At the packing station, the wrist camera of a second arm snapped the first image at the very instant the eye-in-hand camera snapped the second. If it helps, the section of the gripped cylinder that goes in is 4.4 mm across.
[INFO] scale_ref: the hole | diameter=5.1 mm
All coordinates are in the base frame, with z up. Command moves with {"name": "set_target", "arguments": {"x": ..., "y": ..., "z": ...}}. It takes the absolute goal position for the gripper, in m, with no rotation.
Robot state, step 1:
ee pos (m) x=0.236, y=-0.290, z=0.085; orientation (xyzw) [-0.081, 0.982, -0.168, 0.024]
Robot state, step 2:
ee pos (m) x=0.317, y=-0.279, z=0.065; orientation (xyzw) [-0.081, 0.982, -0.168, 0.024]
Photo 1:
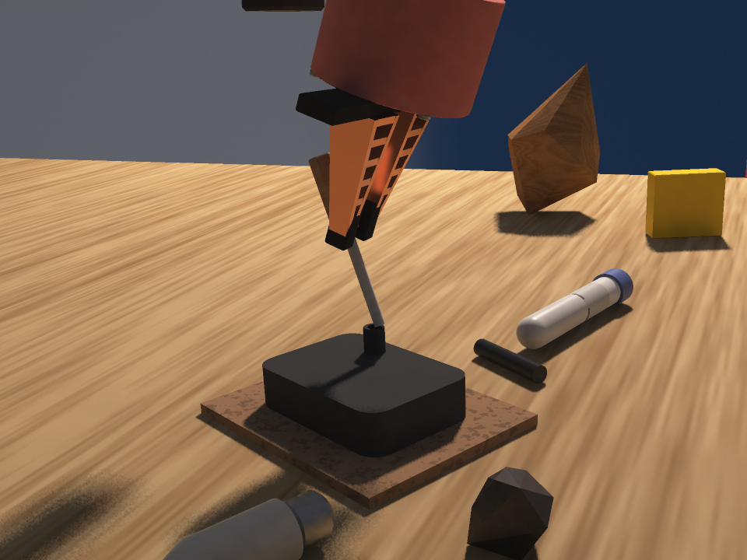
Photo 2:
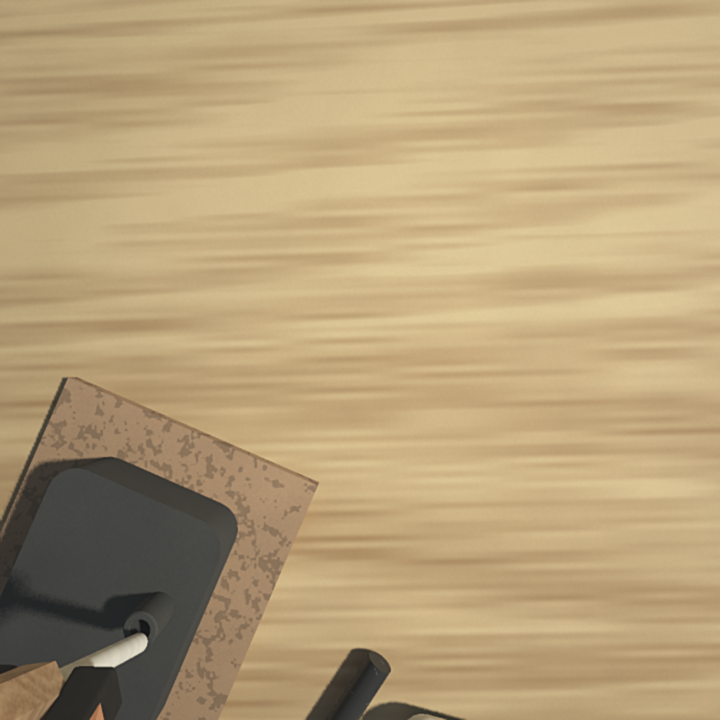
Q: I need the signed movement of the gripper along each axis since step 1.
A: x=0.081, y=0.011, z=-0.020
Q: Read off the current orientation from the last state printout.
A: [-0.081, 0.982, -0.168, 0.024]
